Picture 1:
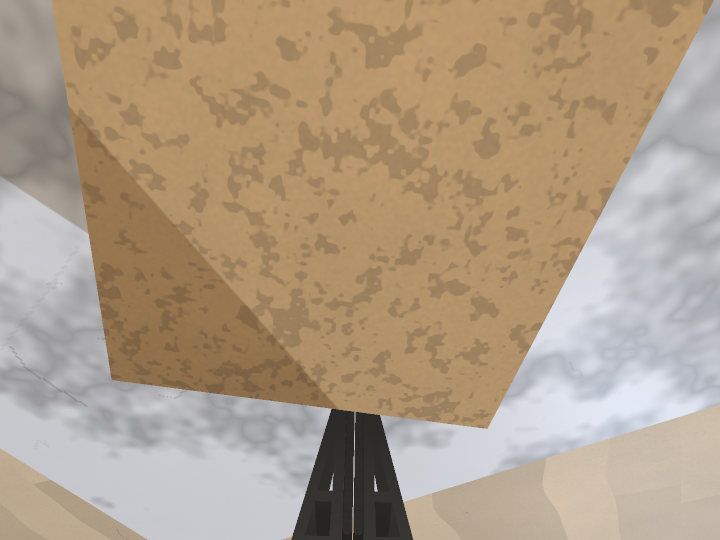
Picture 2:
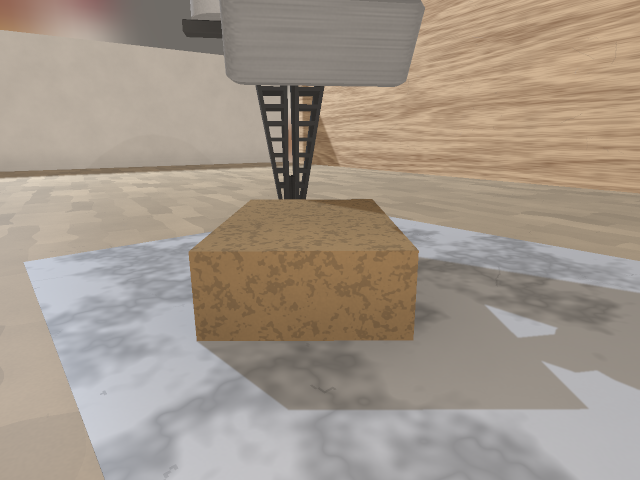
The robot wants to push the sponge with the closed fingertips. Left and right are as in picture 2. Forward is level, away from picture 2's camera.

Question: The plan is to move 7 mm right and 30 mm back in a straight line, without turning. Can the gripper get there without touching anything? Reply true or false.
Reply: false
